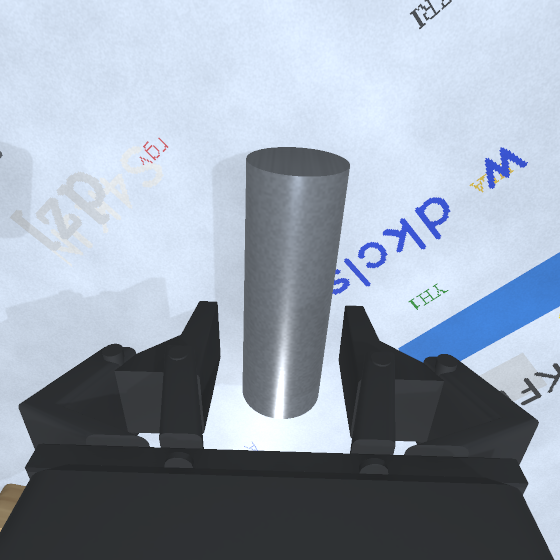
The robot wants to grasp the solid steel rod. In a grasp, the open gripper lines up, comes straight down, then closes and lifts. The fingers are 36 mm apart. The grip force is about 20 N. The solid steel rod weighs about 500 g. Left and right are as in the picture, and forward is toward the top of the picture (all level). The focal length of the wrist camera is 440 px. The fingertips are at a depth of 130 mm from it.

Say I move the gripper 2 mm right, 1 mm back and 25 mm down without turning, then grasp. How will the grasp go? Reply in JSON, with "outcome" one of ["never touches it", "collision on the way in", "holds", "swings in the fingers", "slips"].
{"outcome": "holds"}
